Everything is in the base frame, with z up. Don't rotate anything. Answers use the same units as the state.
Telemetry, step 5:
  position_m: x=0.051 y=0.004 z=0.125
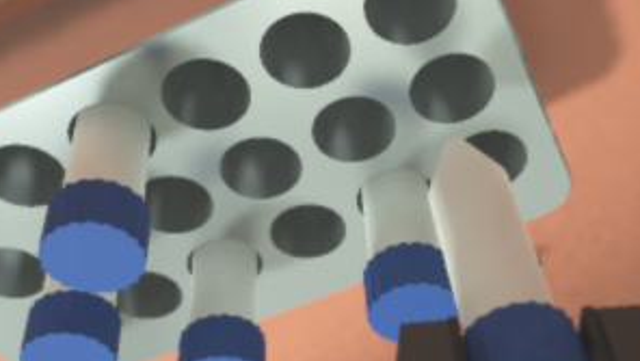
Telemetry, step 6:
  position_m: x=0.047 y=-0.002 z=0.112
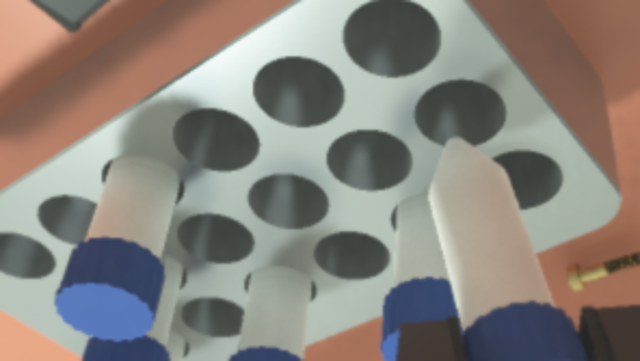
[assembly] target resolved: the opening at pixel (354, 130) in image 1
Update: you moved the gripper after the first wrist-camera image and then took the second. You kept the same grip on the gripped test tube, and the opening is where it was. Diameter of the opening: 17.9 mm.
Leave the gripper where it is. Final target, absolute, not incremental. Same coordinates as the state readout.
x=0.047 y=-0.002 z=0.112
